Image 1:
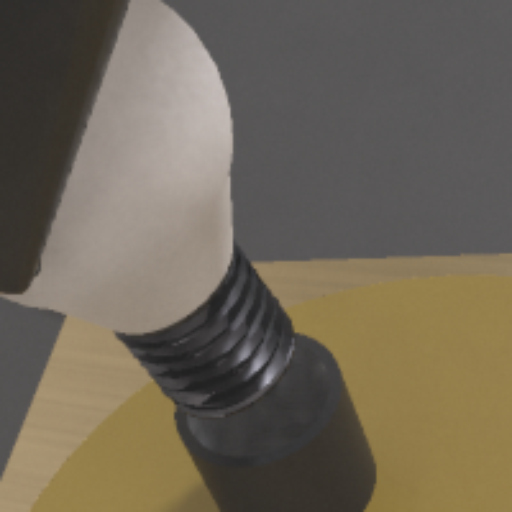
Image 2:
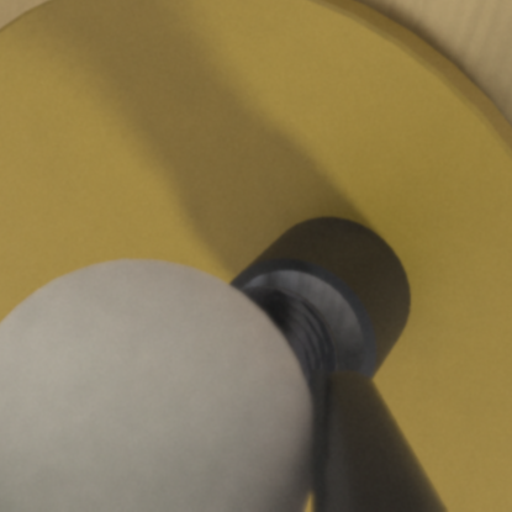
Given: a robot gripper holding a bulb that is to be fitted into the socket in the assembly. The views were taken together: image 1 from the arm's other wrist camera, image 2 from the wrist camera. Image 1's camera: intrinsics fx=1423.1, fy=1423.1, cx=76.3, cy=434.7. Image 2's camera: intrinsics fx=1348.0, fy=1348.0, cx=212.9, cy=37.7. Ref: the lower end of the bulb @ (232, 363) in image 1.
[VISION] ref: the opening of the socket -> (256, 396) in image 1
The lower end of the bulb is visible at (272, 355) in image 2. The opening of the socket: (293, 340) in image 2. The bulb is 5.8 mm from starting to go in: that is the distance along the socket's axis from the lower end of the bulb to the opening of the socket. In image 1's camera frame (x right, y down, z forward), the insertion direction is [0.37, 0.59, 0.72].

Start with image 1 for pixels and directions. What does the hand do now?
Tilt the bulb's rear end 9 degrees right and 3 degrees closer to the camera, pivoting on its leading end. Move the bulb 0.7 mm right. Then guide it straight in.
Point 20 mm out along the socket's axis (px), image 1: (192, 258)
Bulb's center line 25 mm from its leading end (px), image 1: (99, 188)
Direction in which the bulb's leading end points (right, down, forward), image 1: [0.52, 0.55, 0.66]
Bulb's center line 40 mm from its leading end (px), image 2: (76, 479)
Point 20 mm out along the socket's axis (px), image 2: (222, 424)
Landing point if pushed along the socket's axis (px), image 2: (290, 333)
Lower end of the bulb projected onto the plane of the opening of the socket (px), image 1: (249, 400)
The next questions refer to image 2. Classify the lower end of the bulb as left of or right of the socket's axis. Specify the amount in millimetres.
Left, 0.3 mm
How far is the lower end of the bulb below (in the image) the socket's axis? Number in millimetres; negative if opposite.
-0.7
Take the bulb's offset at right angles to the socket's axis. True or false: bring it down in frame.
True
